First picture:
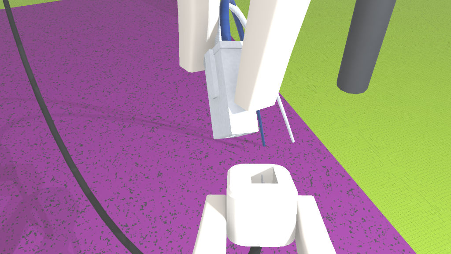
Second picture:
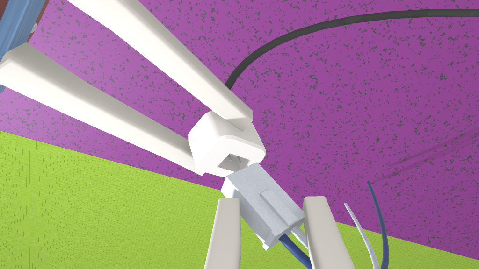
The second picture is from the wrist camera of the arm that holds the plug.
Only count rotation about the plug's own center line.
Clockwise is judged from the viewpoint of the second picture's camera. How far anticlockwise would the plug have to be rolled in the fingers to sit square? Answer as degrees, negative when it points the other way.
+21.1

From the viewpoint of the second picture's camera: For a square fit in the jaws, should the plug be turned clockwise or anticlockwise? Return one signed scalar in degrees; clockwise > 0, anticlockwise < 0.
-21.1
